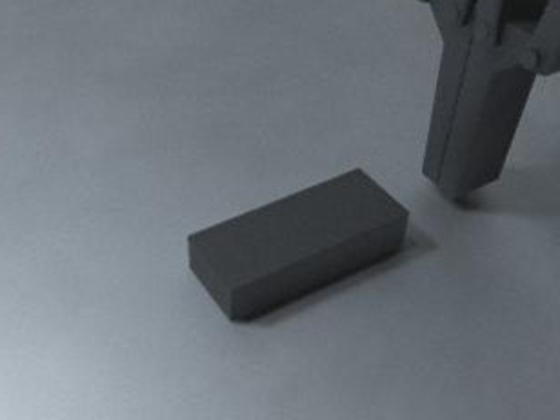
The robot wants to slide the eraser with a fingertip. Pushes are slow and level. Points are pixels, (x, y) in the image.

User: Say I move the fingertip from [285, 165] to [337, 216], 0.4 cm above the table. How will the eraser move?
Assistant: It slides, and turns clockwise by about 25° (seen from above).
